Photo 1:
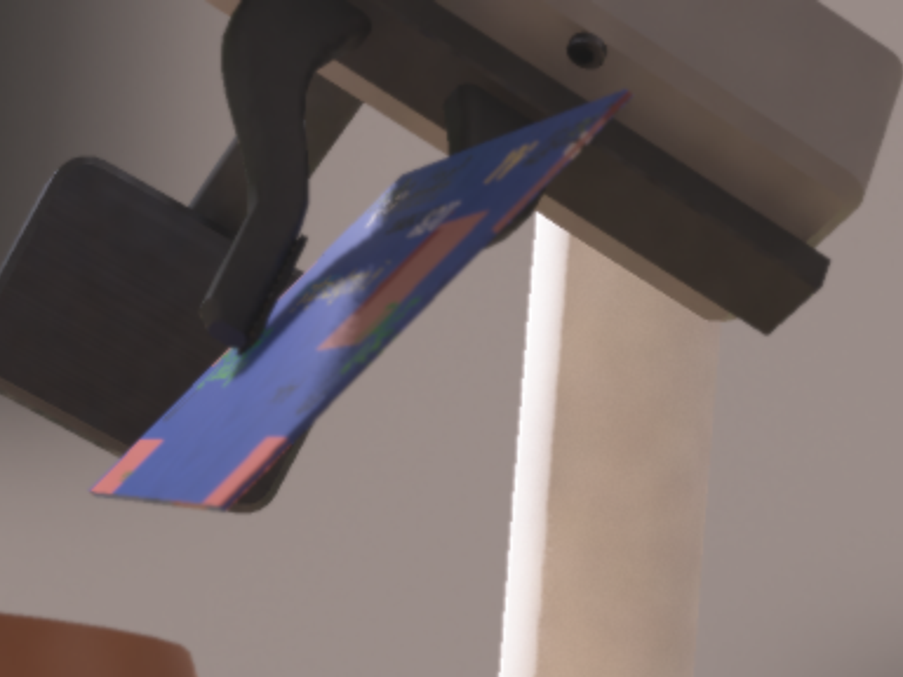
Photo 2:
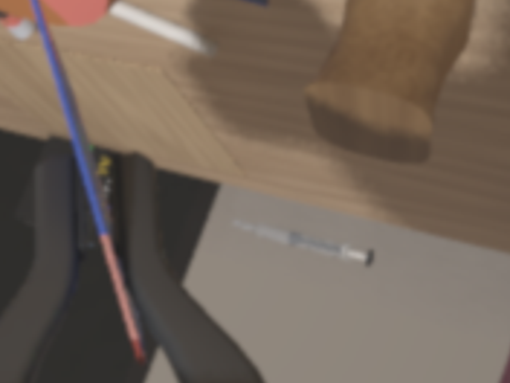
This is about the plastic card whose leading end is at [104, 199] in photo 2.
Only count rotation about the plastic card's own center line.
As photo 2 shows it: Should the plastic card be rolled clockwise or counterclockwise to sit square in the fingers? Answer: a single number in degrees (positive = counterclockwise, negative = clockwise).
-14
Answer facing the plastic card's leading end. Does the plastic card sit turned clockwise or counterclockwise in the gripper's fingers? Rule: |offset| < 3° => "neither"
clockwise
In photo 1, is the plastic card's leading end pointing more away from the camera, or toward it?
toward
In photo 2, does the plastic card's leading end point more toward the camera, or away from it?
away
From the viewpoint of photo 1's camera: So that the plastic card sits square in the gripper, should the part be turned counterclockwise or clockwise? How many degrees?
counterclockwise, 14°
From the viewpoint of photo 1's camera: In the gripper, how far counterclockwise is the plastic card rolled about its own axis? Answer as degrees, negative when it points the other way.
-14
